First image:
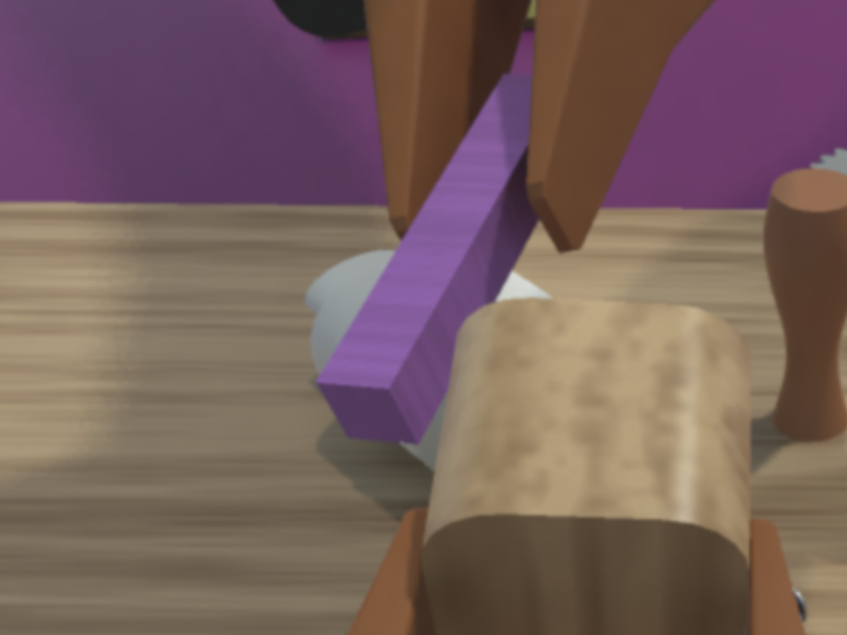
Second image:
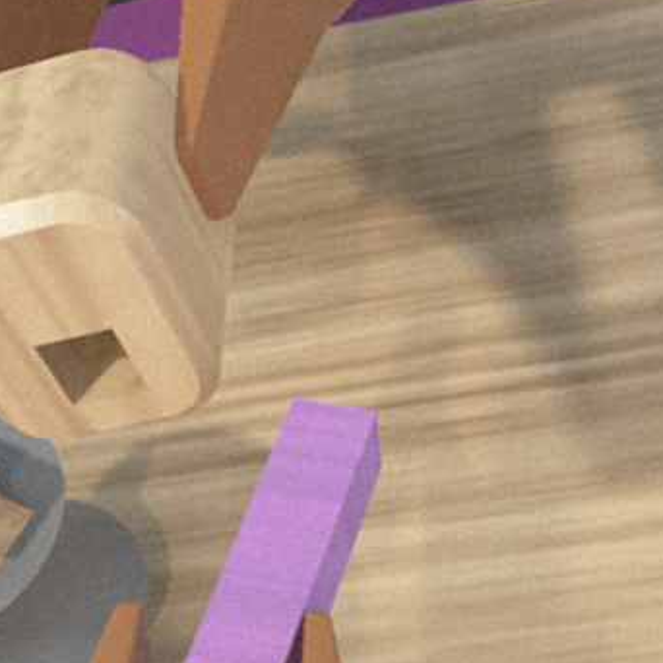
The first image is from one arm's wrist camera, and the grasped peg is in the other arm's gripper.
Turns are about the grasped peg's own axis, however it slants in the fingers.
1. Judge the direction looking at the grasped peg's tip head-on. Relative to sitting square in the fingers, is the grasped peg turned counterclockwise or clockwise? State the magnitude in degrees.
clockwise, 7.5°
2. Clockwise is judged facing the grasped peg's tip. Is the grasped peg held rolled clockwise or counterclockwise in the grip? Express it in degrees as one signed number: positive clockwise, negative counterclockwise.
+7.5
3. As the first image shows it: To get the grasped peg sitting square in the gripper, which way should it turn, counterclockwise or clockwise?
counterclockwise
